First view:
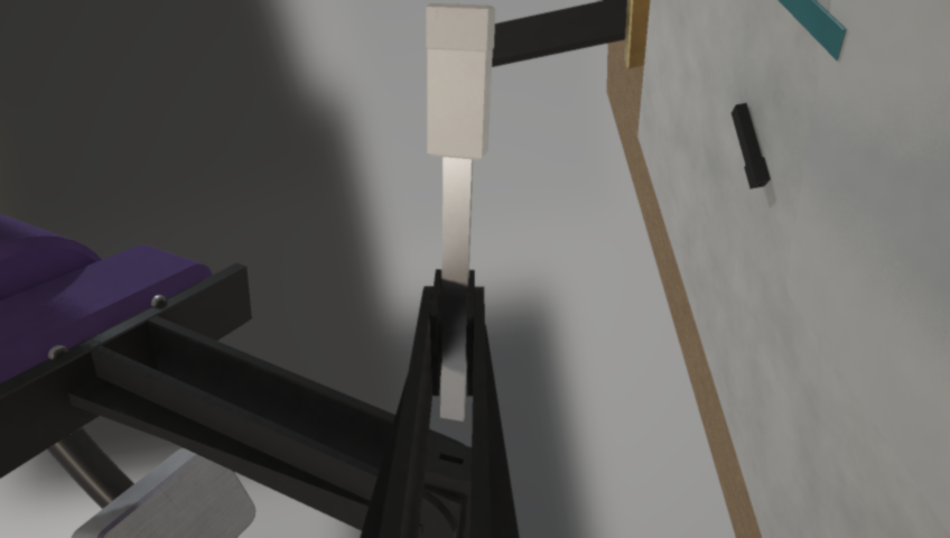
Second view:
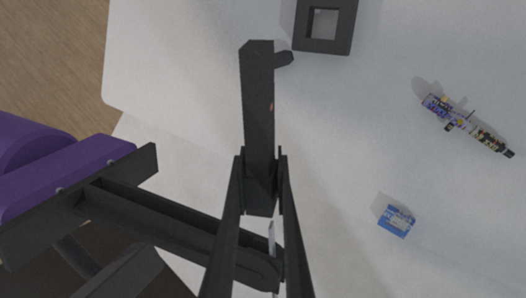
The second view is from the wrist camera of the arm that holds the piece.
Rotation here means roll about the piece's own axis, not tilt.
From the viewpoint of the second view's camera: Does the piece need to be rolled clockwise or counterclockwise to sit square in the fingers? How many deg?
Counterclockwise, 11 degrees
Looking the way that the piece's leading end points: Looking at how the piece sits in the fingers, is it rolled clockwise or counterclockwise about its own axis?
Clockwise
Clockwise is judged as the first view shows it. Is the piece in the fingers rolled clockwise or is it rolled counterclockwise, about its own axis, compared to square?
Counterclockwise
